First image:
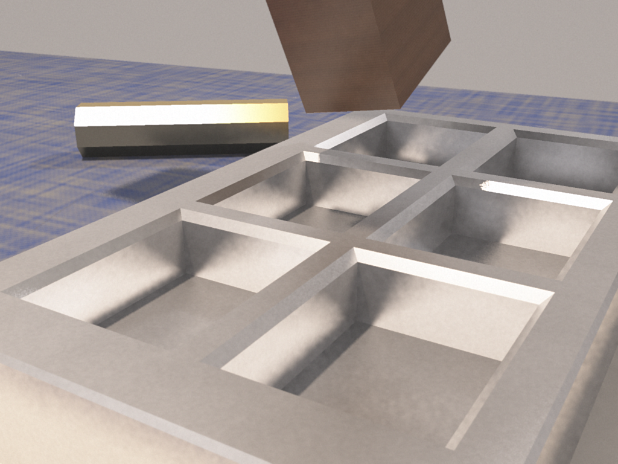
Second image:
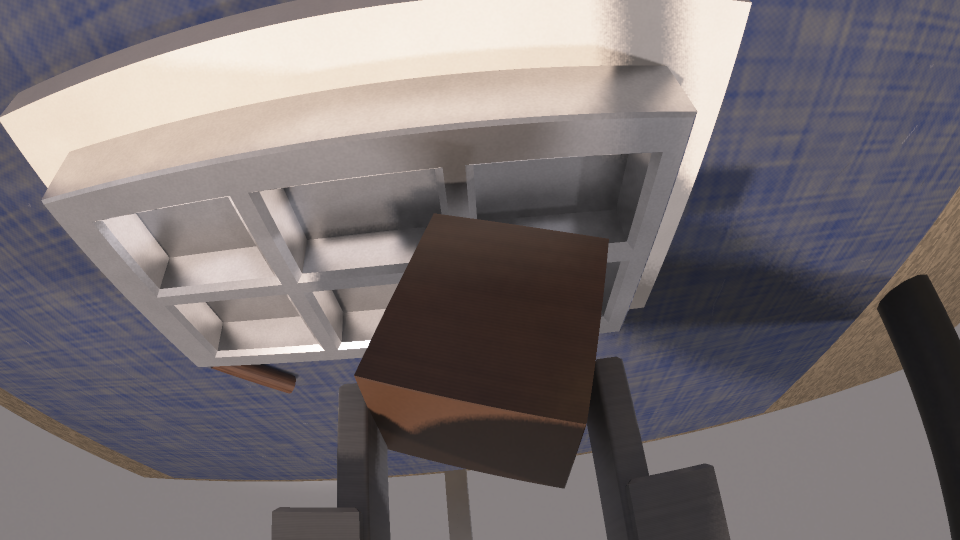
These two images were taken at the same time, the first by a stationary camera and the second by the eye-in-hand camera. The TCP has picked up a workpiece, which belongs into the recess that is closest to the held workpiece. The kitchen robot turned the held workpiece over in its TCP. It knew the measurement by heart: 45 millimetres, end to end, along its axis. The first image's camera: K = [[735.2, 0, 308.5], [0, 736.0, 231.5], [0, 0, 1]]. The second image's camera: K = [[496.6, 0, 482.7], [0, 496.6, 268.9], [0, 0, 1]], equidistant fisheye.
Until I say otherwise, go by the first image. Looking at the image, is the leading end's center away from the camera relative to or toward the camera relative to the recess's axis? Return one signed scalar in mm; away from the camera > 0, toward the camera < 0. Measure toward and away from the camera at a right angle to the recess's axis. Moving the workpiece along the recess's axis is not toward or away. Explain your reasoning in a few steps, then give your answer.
The first image: leading end at [380, 76], recess at [408, 136]
The second image: leading end at [518, 272], recess at [561, 212]
Let g be the gap along the axis, d the offset away from the first image's camera, and s the offset to the right in the first image
s ≈ -9.2 mm
In the first image it looks 16.8 mm out along the axis: 0.97 g + 0.26 d + 0.01 s = 16.8
In the second image it looks -13.5 mm across the axis (right is positive): 0.99 d + 0.17 s = -13.5
Solving: g = 20.6 mm, d = -12.1 mm
=> -12.1
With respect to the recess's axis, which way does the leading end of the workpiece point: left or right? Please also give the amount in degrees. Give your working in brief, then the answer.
Leading end at [380, 76]
20 mm back along its center line: [361, 11]
If it were straight, that would be at [382, 4]
The difference has a component of 20.2 px left
At about 3.63 px/mm, that's 20.2 / 3.63 = 5.6 mm
Its back end leans asin(5.6 / 20) = 16° that way, so its leading end points right
=> right, 16°
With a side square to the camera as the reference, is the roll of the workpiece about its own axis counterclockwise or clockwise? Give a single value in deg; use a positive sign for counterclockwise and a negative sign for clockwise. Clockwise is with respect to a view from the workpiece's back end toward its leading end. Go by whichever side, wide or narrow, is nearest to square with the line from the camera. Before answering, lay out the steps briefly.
Across its leading end, its midline runs from [336, 80] to [427, 73]
Square to the camera, that would run from [331, 92] to [430, 60]
So it's rolled about 31° clockwise
=> -31
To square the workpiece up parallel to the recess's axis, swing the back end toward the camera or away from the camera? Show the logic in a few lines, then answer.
If it were straight, the workpiece would be seen about 80° from end-on
It's seen about 67° from end-on
Its back end leans 80 - 67 = 13° toward the camera, so its leading end points away from the camera
=> away
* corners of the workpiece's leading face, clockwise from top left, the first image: [363, 49], [451, 41], [400, 109], [306, 113]
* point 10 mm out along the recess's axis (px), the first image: [410, 104]
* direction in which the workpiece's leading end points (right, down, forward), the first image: [0.31, 0.78, 0.54]
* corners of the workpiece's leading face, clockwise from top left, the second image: [434, 212], [609, 238], [591, 325], [444, 300]
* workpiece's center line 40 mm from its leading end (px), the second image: [475, 420]
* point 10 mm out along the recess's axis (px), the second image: [568, 241]
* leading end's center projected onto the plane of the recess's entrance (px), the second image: [507, 209]
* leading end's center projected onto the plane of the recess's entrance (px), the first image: [378, 146]
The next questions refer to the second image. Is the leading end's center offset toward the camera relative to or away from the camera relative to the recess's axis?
toward
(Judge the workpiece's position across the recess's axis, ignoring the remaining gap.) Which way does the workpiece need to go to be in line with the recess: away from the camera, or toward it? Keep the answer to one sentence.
It needs to go away from the camera.
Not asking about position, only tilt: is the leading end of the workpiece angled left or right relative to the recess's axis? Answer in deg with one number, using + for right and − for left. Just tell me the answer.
+17
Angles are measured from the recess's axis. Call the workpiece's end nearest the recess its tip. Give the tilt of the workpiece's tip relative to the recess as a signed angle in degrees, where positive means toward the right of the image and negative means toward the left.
+17°
